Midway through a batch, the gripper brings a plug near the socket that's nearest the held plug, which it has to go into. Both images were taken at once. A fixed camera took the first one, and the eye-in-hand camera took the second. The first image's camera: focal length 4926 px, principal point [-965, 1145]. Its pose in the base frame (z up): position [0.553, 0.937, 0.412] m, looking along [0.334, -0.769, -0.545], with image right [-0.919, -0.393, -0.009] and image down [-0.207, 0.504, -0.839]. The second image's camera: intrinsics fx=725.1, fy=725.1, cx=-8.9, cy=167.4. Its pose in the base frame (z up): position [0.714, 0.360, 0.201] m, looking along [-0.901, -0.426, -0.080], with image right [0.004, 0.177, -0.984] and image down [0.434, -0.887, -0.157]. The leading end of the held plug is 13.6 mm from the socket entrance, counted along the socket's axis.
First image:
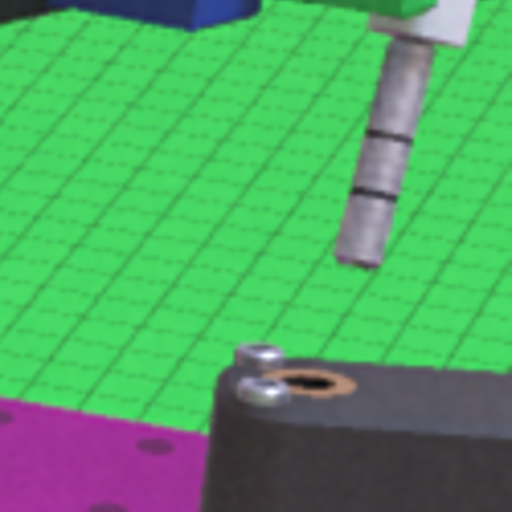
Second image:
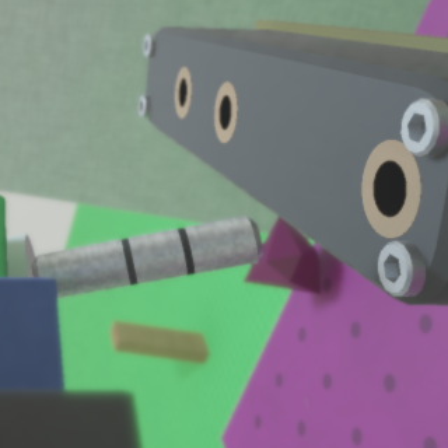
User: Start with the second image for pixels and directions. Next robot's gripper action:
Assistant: Tilt the plug's back end 12 degrees toward the top of the picture and 12 degrees toward the viewer, pivoting on its tip. Shift the plug 6.6 mm toward the top of the picture and 6.8 mm toward the viewer. Then slide it straight in.
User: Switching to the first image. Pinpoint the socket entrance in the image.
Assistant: [308, 382]
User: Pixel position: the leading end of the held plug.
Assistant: [355, 266]
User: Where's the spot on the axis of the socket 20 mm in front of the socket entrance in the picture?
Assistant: [328, 232]
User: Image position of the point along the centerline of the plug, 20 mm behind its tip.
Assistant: [394, 114]
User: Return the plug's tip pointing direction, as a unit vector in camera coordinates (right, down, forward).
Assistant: [-0.20, 0.96, 0.19]
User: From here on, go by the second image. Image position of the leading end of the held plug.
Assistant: [258, 238]
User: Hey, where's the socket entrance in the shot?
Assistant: [389, 188]
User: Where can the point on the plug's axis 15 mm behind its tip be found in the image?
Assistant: [144, 258]
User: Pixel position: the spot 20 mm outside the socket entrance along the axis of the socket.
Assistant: [230, 185]
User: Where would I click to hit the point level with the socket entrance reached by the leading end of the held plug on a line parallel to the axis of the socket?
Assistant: [359, 239]
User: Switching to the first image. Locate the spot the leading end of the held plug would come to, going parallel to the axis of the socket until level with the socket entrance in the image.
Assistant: [341, 367]
